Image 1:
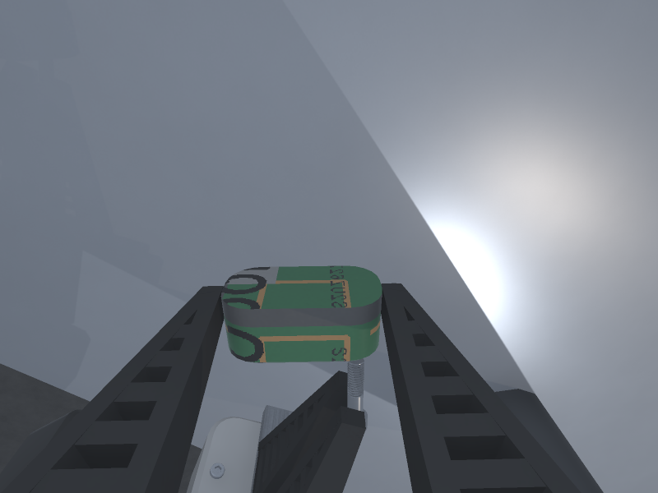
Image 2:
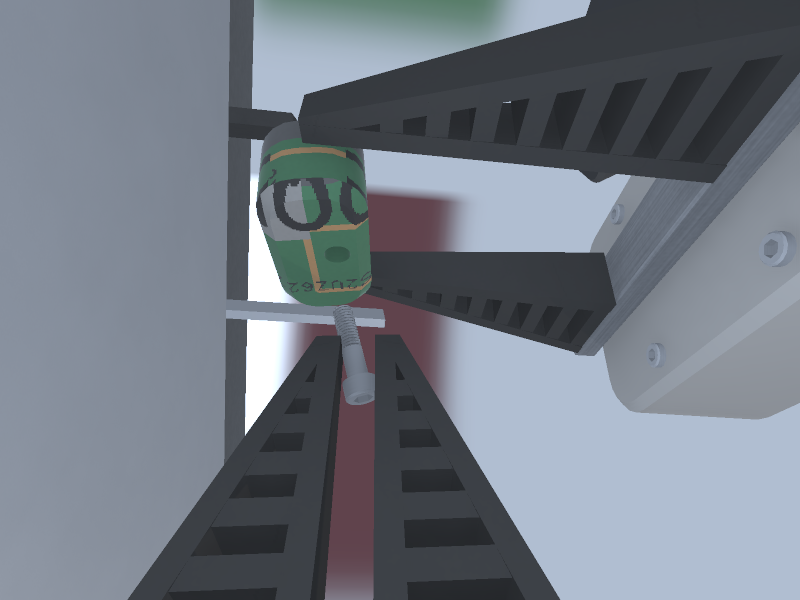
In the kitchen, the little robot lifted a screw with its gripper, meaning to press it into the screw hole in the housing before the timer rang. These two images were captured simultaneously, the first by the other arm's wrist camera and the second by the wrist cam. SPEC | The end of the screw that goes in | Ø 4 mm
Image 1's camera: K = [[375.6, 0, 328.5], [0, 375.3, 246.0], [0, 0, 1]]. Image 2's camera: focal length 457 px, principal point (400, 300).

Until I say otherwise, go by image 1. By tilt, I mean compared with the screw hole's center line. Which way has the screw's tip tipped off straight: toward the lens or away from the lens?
Away from the lens, by 10°.

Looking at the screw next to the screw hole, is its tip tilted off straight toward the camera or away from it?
Its tip is tilted off away from the camera.

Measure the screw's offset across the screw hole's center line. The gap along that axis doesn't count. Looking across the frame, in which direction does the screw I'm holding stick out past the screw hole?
To the right.
